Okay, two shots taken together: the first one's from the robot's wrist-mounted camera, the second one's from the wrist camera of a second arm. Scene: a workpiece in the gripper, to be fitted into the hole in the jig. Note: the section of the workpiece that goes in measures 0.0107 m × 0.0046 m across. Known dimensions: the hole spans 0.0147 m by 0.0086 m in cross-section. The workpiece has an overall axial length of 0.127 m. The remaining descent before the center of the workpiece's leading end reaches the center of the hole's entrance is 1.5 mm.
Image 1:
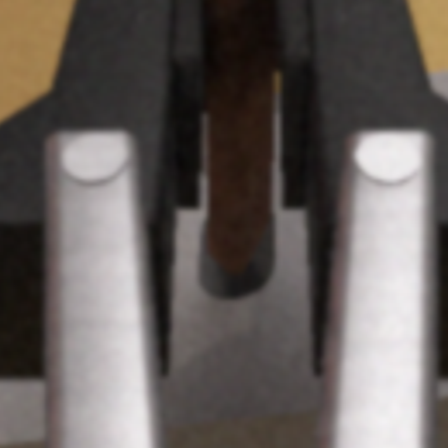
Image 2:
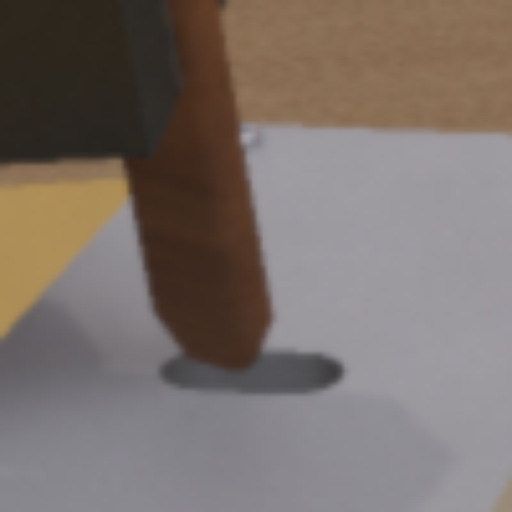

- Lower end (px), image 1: x=240, y=251
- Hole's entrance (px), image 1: x=237, y=247
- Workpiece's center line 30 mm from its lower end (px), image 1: x=241, y=44
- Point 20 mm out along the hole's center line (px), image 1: x=195, y=113
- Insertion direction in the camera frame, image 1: [0.21, 0.82, 0.53]
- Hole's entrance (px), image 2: x=251, y=371
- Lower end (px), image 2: x=220, y=355
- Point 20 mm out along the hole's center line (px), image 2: x=236, y=123
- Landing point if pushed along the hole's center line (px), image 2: x=221, y=373
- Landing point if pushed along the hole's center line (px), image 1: x=243, y=261

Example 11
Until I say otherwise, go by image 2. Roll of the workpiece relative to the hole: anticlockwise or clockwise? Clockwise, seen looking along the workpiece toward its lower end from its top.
Clockwise

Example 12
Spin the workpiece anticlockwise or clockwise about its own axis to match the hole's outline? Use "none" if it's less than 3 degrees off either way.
Anticlockwise

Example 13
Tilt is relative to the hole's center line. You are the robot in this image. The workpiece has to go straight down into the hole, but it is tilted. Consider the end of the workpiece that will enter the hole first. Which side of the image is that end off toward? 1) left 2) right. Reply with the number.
2

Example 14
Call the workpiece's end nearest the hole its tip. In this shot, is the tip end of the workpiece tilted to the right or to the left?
It's tilted to the right.

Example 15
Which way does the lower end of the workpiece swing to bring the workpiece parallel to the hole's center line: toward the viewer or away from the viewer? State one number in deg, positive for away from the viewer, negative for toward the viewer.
-11

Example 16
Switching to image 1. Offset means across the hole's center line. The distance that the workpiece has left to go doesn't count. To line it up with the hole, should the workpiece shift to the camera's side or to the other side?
the other side

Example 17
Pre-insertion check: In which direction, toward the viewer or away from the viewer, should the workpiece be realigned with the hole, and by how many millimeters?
Away from the viewer, 2 mm
